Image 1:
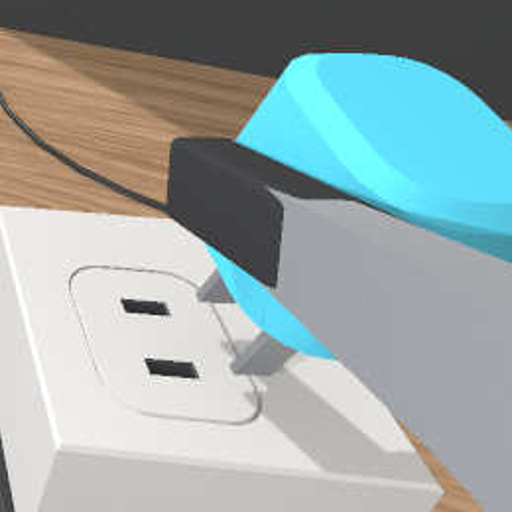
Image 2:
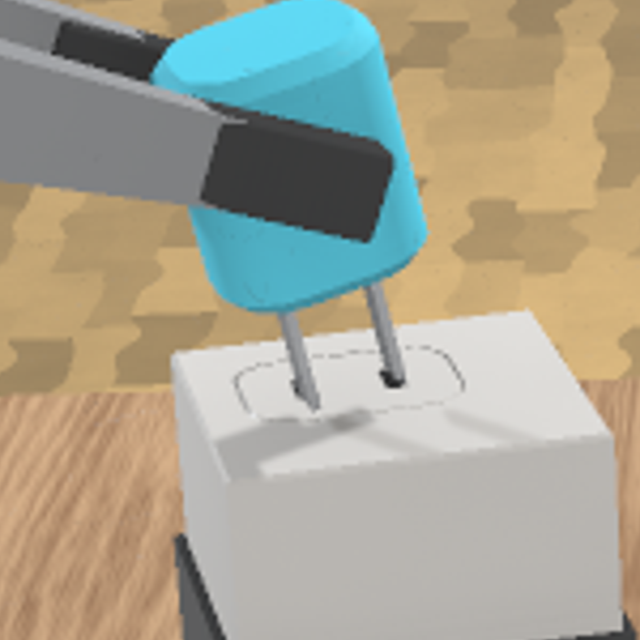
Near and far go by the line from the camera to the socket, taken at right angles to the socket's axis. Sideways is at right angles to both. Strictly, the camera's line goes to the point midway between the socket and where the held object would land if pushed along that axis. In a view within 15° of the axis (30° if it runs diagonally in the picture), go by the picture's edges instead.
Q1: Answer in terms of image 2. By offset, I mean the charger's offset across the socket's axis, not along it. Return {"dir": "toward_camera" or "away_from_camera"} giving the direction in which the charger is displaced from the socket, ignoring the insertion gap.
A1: {"dir": "toward_camera"}
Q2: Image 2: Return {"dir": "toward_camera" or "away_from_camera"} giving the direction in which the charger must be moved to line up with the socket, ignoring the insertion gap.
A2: {"dir": "away_from_camera"}
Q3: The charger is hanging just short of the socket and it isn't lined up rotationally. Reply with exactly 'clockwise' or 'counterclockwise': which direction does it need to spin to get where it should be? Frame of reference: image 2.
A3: clockwise
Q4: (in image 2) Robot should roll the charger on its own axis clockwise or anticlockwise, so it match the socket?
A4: clockwise
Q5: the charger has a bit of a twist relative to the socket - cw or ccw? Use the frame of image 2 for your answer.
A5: ccw
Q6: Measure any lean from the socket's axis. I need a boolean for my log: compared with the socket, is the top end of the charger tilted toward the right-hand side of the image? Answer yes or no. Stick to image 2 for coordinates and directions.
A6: no
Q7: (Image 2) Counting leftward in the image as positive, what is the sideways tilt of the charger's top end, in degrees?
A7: 10°
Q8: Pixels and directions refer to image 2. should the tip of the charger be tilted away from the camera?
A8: no
